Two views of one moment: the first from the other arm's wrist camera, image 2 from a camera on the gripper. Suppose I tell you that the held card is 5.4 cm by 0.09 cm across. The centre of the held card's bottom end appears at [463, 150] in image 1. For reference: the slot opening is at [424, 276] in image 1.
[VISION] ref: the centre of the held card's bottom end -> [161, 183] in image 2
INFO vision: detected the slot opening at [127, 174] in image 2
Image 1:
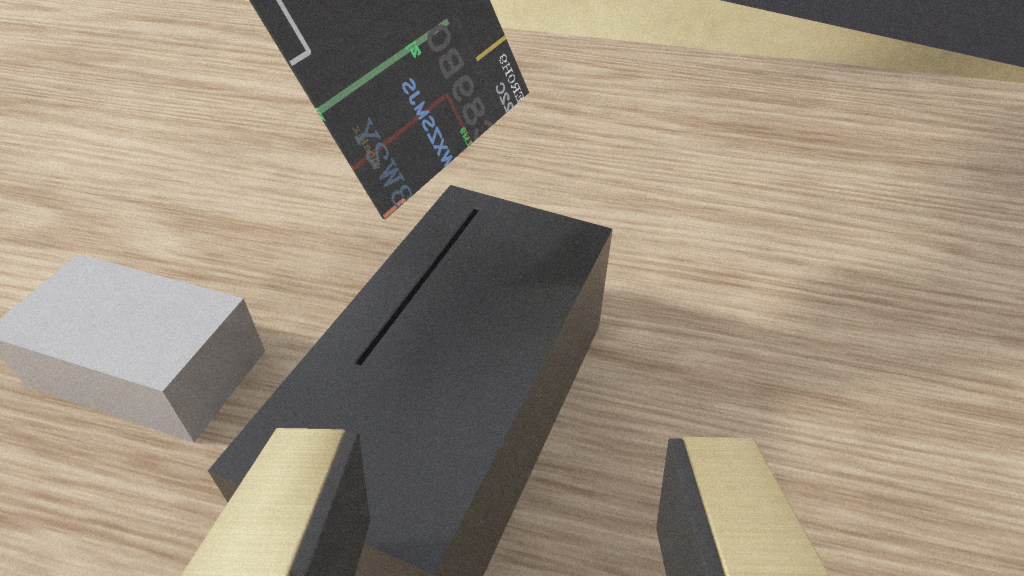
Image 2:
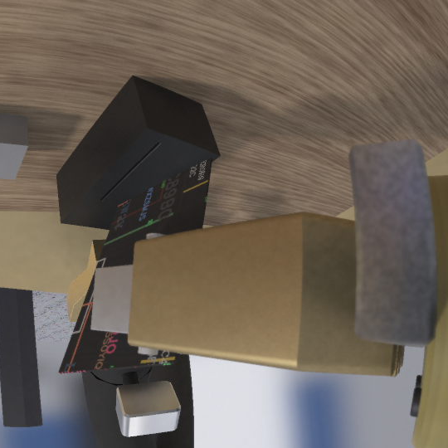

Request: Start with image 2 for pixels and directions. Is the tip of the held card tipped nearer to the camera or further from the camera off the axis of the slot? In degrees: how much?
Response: further, 18°

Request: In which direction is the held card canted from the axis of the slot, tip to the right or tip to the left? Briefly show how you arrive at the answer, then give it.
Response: Tip at [161, 183]
50 mm back along its center line: [135, 276]
If it were straight, that would be at [183, 294]
The difference has a component of 44.3 px to the left
At about 2.69 px/mm, that's 44.3 / 2.69 = 16.5 mm
Its tail end leans asin(16.5 / 50) = 19° that way, so its tip points to the right
So: right

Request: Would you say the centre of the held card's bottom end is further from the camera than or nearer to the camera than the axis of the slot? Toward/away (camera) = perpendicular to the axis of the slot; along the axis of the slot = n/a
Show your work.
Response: Image 2: tip at [161, 183], slot at [127, 174]
Image 1: tip at [463, 150], slot at [424, 276]
Let g be the gap along the axis, d the offset away from image 2's camera, and s the offset to the right in image 2
s ≈ 14.5 mm
In image 2 it looks 6.2 mm out along the axis: 0.83 g + 0.56 d - 0.03 s = 6.2
In image 1 it looks 27.4 mm out along the axis: 0.73 g - 0.68 d + 0.08 s = 27.4
Solving: g = 19.7 mm, d = -17.4 mm
So: nearer

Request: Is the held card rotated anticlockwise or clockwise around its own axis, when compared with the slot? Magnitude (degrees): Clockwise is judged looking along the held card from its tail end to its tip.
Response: clockwise, 12°

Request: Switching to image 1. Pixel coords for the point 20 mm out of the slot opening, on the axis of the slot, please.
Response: [415, 206]

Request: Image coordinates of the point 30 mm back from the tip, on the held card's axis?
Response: [398, 23]

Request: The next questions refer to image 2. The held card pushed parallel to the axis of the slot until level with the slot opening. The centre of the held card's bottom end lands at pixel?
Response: [152, 148]

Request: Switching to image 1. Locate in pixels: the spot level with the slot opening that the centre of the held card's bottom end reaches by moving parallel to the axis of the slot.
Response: [467, 218]

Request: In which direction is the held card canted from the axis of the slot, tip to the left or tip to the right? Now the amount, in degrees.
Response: right, 22°

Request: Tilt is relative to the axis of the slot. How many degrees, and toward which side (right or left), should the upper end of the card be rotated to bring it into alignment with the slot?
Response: 22° to the right
